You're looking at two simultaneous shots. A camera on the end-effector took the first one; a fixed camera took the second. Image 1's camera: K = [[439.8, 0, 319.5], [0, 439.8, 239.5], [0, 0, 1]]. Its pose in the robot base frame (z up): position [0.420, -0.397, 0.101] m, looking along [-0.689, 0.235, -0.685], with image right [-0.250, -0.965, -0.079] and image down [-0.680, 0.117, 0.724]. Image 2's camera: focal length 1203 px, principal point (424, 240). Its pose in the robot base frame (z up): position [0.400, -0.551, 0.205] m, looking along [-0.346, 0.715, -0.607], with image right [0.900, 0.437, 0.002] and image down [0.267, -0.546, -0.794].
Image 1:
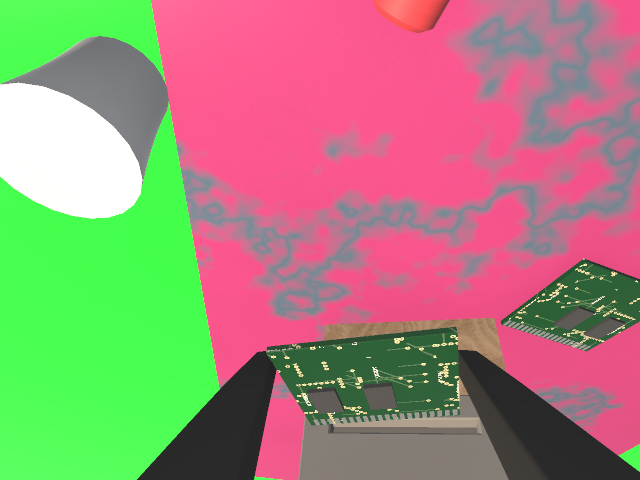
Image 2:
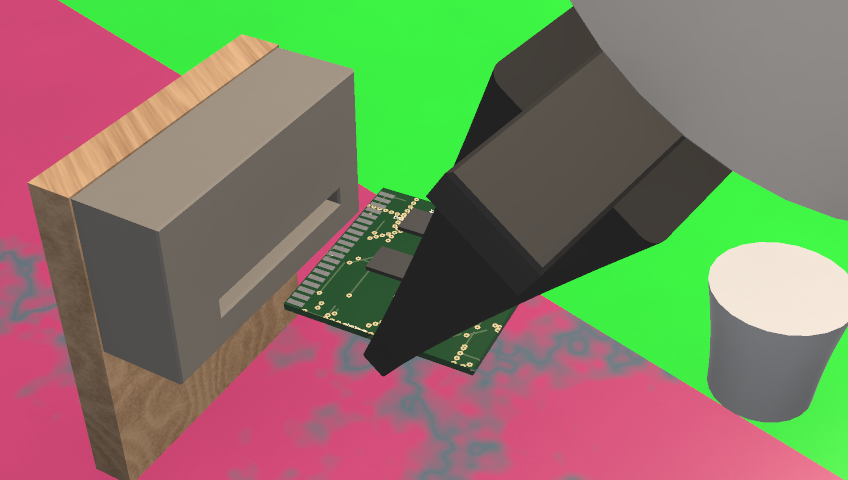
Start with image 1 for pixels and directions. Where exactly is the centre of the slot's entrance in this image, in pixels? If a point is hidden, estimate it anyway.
(402, 425)
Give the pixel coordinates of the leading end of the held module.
(383, 417)
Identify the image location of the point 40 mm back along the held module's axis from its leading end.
(359, 343)
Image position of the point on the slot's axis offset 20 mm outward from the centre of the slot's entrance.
(397, 396)
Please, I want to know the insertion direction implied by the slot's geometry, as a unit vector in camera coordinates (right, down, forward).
[0.19, 0.69, 0.70]
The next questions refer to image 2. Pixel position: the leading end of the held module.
(335, 245)
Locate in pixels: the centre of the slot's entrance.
(283, 249)
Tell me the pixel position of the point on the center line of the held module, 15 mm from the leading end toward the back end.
(398, 265)
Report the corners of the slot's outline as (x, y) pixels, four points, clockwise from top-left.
(220, 300), (338, 190), (339, 203), (222, 314)
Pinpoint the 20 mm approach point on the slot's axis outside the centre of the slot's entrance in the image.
(364, 278)
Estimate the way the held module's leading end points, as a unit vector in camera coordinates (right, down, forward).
[-0.89, -0.28, 0.36]
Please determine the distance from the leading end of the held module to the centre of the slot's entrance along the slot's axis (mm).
10.1 mm
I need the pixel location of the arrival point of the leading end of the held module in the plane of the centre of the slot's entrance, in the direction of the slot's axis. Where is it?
(295, 230)
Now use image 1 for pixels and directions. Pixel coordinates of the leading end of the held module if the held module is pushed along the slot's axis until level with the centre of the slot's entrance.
(386, 431)
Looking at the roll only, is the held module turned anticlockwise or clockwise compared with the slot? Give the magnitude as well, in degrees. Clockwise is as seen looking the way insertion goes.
Anticlockwise, 3°
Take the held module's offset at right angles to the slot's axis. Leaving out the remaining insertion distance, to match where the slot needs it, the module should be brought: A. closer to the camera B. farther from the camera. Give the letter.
B
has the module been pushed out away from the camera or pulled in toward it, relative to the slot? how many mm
pulled in toward the camera, 1.0 mm
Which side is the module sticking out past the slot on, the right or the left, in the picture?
left
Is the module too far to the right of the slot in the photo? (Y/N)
N
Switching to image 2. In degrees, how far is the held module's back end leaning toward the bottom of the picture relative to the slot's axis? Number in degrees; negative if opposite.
-1
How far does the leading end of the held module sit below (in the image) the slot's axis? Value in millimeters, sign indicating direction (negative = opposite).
-4.5
